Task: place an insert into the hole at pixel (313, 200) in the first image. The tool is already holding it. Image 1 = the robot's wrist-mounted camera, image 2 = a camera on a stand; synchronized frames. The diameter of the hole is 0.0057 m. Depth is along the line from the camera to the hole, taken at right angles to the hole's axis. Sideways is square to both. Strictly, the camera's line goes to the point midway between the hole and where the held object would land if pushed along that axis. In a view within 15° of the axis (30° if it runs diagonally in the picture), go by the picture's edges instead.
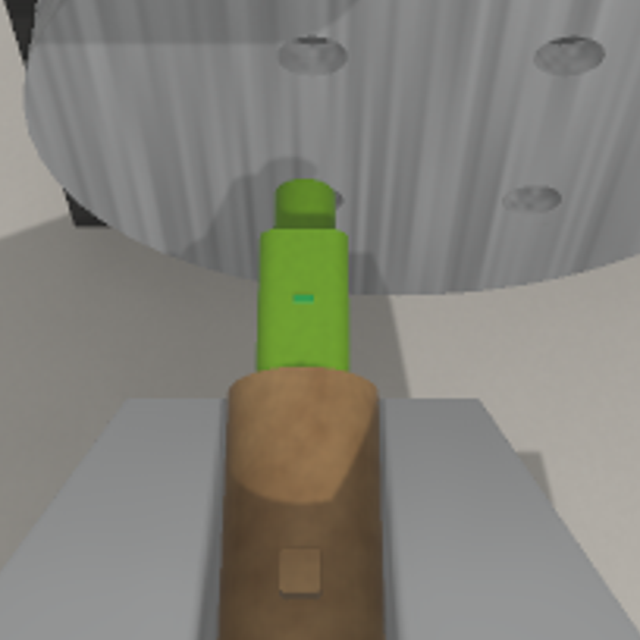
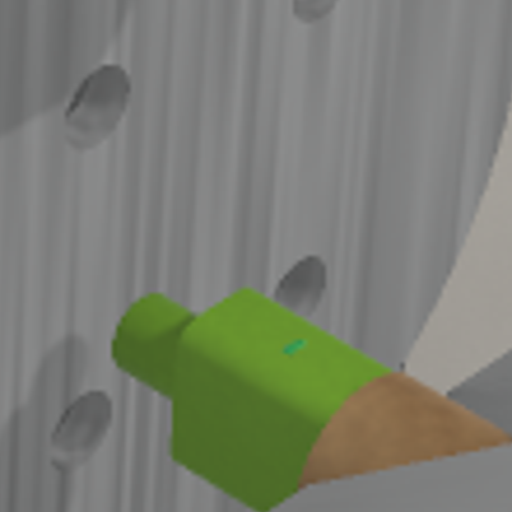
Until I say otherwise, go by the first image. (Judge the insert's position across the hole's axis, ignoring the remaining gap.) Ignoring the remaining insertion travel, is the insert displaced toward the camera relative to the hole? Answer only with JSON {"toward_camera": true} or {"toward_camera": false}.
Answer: {"toward_camera": true}
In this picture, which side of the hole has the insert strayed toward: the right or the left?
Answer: It has strayed toward the left.
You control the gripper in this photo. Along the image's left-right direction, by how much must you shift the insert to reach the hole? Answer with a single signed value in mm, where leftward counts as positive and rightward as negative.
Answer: -0.8 mm
